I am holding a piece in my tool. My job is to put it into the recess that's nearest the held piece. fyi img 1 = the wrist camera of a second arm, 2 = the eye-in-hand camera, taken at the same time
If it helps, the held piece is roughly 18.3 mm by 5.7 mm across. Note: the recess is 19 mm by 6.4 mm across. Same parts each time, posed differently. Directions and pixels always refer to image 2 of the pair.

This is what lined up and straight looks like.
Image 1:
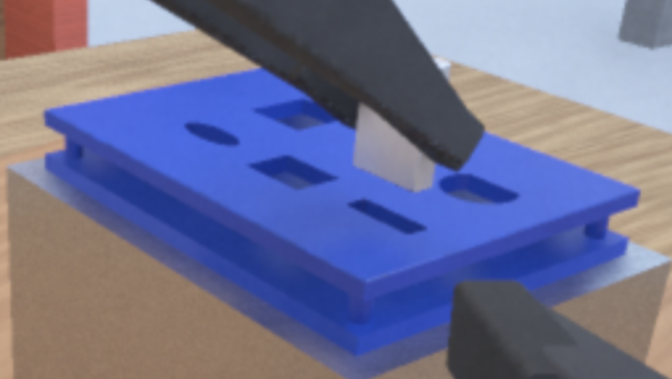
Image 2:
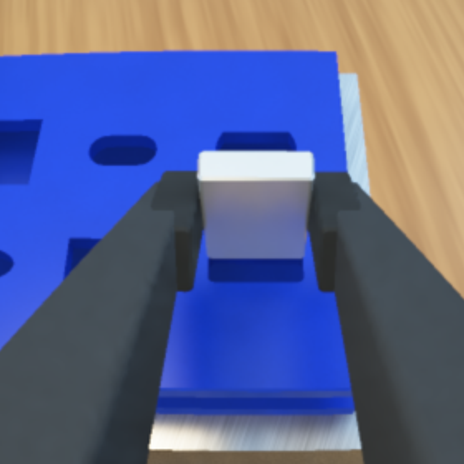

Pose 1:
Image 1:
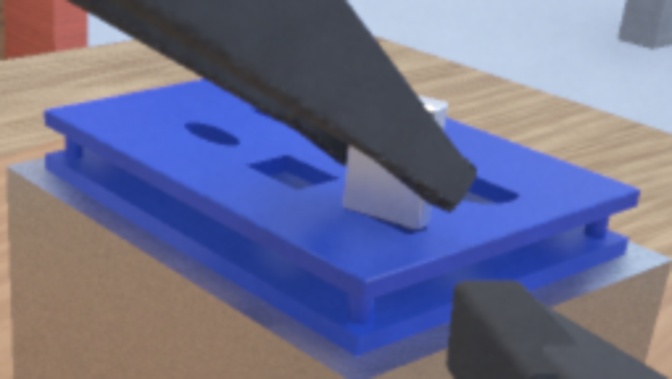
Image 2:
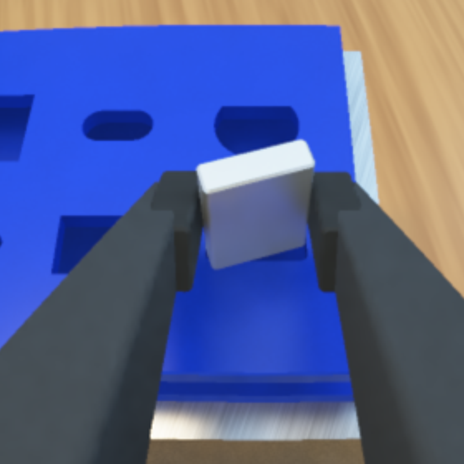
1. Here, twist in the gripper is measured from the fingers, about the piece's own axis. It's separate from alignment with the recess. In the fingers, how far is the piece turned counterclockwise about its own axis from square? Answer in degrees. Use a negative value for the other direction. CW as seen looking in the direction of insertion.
17
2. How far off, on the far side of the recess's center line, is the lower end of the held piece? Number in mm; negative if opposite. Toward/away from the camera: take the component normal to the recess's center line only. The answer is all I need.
0
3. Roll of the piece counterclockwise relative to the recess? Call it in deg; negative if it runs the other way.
17
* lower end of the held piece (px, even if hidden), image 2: (255, 246)
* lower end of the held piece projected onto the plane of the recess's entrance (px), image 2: (255, 246)
